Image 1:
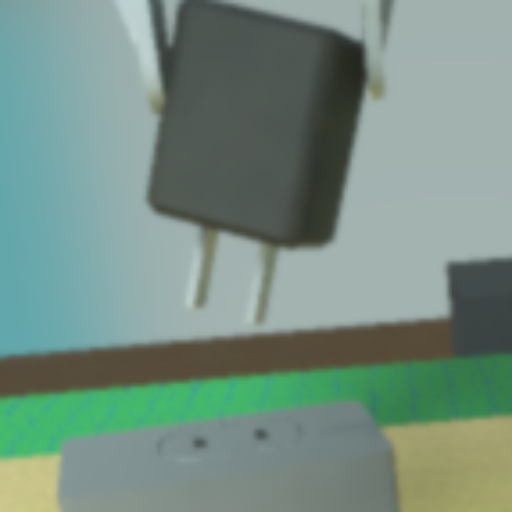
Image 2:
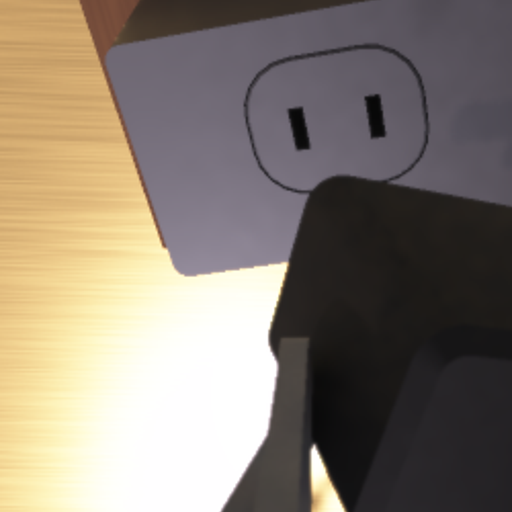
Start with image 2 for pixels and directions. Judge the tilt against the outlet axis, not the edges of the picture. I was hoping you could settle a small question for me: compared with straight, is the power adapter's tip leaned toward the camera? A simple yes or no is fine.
No
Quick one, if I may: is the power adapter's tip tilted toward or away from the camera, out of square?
Away
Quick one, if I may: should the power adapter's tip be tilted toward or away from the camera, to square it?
Toward
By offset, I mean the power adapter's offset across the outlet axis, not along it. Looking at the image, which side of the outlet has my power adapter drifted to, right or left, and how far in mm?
Right, 3 mm
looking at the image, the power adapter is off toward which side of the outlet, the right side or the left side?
the right side
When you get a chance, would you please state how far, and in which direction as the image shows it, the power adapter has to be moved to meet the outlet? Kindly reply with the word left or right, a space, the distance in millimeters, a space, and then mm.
left 3 mm
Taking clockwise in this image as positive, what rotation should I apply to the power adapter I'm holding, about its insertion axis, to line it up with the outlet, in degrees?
-27.9°
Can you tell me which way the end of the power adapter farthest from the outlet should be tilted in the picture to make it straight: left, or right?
Left
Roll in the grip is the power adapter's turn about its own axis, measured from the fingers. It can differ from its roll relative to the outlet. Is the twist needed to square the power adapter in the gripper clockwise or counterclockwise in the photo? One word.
counterclockwise
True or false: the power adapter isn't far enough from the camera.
False
